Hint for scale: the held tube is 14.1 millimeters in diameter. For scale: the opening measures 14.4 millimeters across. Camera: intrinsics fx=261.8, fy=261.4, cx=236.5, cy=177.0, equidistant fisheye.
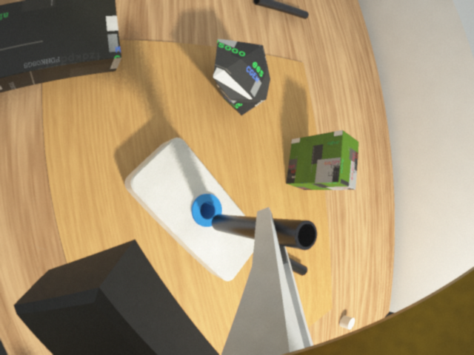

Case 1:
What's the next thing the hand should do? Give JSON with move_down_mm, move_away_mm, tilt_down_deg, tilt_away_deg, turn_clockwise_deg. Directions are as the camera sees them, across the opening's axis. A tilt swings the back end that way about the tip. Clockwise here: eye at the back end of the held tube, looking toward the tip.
{"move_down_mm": -8.2, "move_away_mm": -5.2, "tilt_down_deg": 1, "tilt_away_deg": 9, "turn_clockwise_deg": 0}
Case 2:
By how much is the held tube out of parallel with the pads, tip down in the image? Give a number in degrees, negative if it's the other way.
7
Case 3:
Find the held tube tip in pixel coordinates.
(219, 222)
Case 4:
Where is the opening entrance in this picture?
(207, 210)
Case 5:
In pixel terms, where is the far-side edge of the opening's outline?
(215, 211)
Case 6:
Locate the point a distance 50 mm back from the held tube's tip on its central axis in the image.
(249, 227)
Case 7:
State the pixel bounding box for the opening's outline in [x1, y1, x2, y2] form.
[200, 202, 215, 219]
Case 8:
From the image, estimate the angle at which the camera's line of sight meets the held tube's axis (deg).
23°
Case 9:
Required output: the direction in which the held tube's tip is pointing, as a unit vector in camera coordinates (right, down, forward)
[-0.44, 0.09, 0.89]
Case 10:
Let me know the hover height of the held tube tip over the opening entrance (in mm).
13 mm
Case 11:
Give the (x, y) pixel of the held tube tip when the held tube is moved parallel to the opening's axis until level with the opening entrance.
(211, 220)
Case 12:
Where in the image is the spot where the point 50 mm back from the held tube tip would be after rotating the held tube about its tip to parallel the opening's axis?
(259, 230)
